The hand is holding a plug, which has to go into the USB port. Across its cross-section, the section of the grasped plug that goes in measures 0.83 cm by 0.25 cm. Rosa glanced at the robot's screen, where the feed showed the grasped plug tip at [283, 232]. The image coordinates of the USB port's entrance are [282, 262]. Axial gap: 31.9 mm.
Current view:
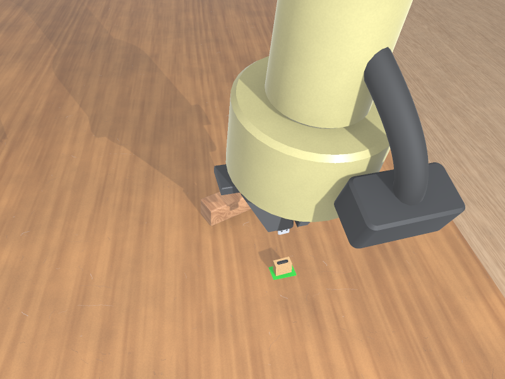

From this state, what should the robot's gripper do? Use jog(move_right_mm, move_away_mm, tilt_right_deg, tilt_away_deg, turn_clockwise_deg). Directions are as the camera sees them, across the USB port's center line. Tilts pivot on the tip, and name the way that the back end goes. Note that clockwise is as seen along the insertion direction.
jog(0.1, -0.2, 0, 0, 0)
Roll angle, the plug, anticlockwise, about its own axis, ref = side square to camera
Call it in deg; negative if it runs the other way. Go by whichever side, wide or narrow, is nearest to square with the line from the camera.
21
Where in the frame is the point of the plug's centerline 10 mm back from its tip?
[283, 222]
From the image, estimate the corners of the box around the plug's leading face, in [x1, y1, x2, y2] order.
[277, 230, 289, 235]
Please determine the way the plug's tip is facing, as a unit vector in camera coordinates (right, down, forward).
[0.02, 0.74, 0.67]
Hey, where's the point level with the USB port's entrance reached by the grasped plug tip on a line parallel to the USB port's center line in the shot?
[282, 261]
